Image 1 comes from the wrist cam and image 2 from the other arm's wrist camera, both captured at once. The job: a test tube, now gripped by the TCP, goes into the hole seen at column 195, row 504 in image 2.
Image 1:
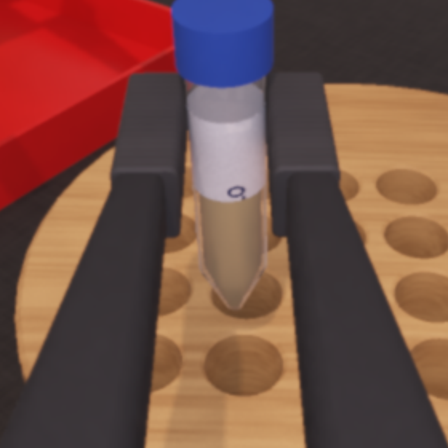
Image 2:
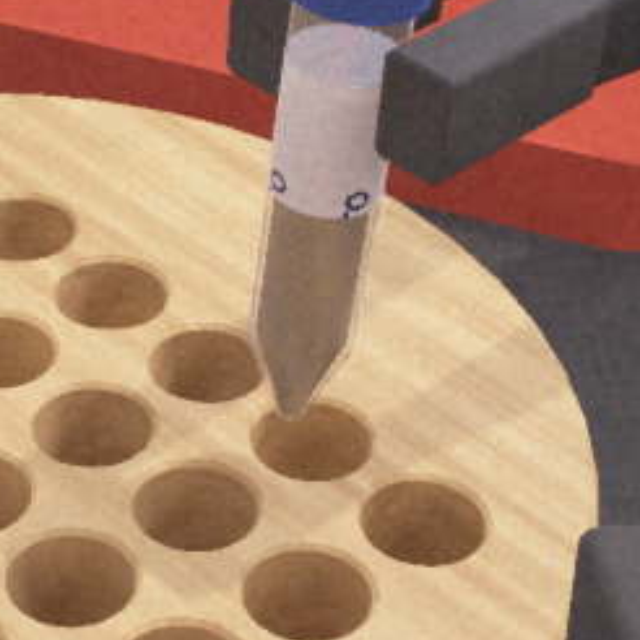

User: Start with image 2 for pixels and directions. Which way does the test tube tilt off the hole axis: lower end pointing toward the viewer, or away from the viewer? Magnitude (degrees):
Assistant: Toward, 1 deg
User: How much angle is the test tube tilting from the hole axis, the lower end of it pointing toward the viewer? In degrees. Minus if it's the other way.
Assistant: 1
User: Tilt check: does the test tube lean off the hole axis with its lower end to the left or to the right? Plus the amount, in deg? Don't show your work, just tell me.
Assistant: Left, 3 deg
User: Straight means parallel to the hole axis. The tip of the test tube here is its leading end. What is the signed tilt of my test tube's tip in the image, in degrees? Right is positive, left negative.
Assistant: -3°
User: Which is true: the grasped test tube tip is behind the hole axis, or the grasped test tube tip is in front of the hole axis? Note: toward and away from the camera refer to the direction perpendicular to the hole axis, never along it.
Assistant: Behind
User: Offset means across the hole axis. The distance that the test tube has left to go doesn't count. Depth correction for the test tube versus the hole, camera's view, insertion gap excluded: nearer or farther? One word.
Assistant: nearer
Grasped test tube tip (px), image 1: (234, 303)
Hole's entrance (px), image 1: (246, 290)
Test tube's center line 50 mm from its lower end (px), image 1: (226, 121)
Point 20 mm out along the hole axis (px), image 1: (247, 226)
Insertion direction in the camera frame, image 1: [-0.02, 0.85, 0.53]
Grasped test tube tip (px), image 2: (288, 412)
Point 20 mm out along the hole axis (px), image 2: (200, 391)
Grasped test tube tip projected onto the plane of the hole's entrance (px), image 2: (284, 467)
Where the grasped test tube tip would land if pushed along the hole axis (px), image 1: (234, 335)
